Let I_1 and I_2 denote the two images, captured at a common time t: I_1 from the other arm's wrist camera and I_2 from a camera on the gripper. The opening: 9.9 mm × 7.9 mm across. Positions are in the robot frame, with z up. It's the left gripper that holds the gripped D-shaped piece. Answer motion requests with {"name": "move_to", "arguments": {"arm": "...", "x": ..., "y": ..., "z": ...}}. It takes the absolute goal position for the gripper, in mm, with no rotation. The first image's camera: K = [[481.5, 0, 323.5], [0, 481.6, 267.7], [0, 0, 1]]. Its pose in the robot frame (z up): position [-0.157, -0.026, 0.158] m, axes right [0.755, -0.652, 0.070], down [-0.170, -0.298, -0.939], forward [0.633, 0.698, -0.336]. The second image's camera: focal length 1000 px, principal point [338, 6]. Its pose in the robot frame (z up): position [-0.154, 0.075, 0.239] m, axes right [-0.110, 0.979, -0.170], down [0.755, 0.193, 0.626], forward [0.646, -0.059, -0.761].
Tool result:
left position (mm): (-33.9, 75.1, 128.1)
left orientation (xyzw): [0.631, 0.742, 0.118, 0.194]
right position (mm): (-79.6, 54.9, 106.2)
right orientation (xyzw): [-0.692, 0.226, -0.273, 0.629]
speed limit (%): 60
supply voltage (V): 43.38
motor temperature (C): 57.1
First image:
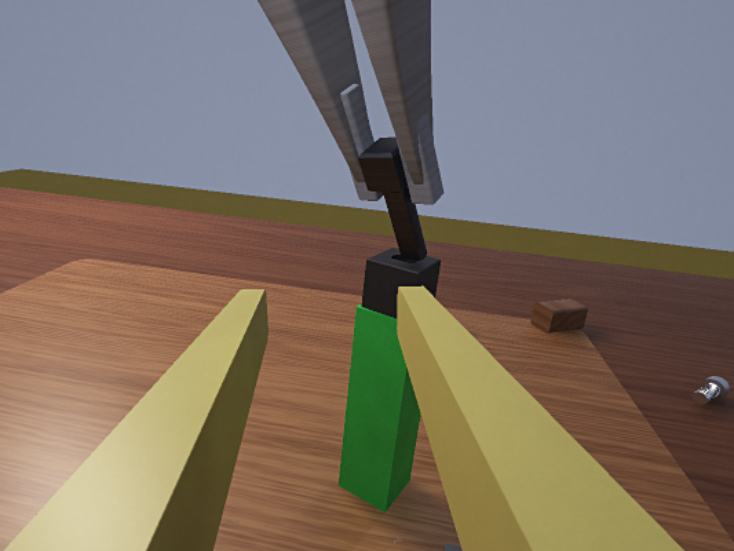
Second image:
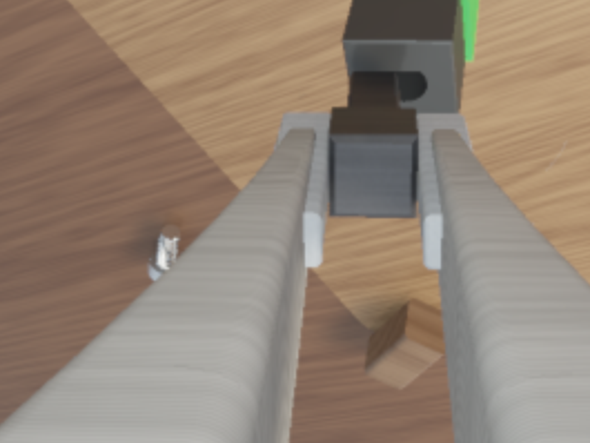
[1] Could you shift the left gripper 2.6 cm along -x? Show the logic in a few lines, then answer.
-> Now at (-33.9, 75.1, 128.1)
Move by (-26.0, 0.0, 0.0)
x: -33.9 - 26.0 = -59.9
y: 75.1 + 0.0 = 75.1
z: 128.1 + 0.0 = 128.1
=> {"name": "move_to", "arguments": {"arm": "left", "x": -59.9, "y": 75.1, "z": 128.1}}
